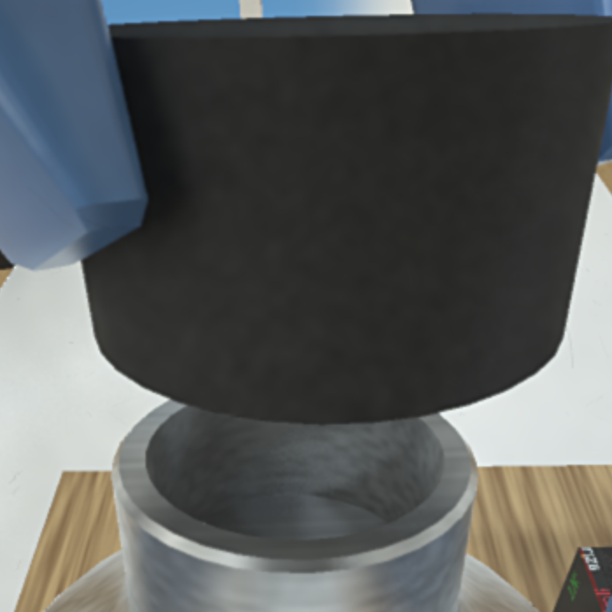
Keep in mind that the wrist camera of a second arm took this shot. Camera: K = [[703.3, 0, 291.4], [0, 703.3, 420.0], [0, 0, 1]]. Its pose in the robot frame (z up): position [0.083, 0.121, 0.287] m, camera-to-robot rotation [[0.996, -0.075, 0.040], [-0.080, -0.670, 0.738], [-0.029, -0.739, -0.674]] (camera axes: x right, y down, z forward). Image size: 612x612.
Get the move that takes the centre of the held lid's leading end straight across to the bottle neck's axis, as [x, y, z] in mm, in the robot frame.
[-2.4, -2.6, 0.7]

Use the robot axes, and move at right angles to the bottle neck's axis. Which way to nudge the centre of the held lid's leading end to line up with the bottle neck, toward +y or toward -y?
-y

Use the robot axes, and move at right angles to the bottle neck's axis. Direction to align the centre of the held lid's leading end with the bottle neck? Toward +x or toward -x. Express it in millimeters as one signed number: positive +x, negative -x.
-2.4

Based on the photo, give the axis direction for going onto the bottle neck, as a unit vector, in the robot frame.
[-0.05, -0.23, -0.97]

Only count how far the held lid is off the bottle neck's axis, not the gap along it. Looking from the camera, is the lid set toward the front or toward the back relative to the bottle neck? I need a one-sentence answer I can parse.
It is set toward the back.

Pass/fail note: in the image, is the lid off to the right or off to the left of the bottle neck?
Off to the right

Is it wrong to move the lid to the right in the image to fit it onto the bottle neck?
Yes

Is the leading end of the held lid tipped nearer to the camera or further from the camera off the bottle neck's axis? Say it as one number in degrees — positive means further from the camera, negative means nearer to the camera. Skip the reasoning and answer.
2

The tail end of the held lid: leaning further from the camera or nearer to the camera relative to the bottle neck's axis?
Nearer
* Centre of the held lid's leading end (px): (325, 309)
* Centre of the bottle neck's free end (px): (294, 446)
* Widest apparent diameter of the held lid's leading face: 468 px
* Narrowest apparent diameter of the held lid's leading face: 185 px
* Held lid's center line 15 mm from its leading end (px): (326, 84)
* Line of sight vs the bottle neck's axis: 59°
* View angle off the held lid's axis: 68°
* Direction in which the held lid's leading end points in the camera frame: [0.02, 0.86, 0.52]
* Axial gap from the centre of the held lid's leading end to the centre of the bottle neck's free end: 10.0 mm
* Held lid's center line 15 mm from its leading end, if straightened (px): (332, 83)
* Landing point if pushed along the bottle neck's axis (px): (321, 428)
